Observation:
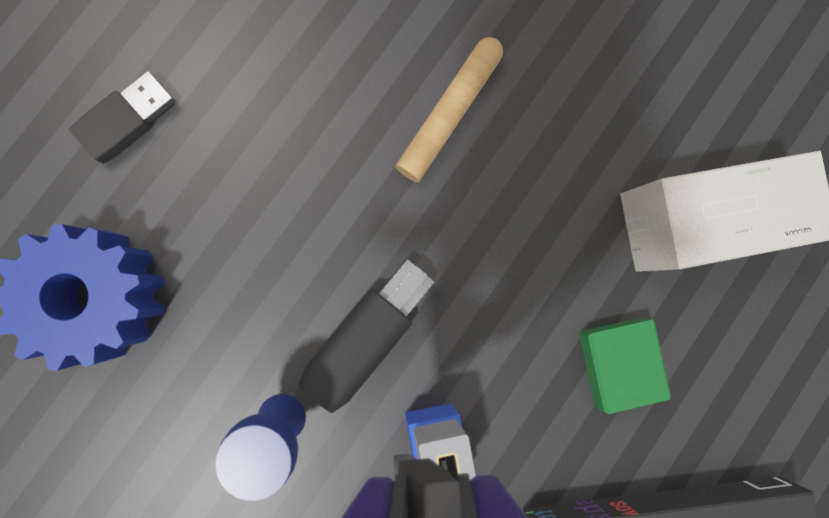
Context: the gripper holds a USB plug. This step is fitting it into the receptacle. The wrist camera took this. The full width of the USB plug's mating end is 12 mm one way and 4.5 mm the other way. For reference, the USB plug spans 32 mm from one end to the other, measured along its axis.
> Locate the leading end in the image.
(403, 479)
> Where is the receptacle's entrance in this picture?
(450, 477)
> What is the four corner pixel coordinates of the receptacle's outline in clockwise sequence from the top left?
(437, 457), (454, 454), (462, 498), (445, 501)
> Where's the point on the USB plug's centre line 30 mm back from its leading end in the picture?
(439, 516)
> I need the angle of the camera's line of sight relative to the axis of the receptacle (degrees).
20 degrees
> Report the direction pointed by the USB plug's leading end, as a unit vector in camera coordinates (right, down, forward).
[-0.25, 0.13, 0.96]
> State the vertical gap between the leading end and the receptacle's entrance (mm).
23.3 mm
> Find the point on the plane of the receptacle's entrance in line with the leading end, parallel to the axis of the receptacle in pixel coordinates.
(397, 452)
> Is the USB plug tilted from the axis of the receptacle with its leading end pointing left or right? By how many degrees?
Left, 11 degrees
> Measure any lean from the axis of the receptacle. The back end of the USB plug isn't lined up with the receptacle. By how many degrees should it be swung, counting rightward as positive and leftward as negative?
-11°
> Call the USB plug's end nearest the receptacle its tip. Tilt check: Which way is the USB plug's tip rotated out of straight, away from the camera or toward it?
The tip is rotated 2° away from the camera.
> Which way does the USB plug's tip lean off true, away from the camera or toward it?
Away
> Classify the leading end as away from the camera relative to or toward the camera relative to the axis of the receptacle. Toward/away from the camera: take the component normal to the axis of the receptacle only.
Toward
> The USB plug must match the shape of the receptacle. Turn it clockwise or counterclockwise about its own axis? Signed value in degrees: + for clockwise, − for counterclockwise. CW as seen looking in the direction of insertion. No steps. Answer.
-9
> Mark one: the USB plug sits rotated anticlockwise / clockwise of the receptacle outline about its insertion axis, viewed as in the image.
clockwise
